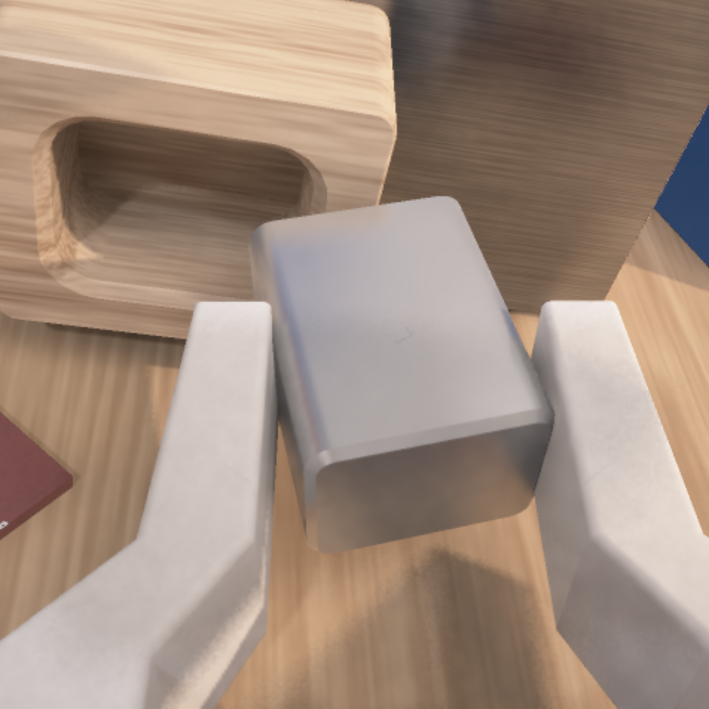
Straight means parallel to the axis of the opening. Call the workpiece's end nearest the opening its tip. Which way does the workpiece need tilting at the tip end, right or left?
Right

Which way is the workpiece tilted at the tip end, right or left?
Left

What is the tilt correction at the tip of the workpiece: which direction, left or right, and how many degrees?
Right, 13°

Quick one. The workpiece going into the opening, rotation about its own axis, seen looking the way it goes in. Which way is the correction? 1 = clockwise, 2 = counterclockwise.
1

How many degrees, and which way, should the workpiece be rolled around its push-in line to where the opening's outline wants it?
10° clockwise.

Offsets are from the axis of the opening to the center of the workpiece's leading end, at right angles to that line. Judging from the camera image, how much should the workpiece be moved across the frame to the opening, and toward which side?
21 mm toward the left

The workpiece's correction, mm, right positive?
-21 mm

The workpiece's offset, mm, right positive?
21 mm
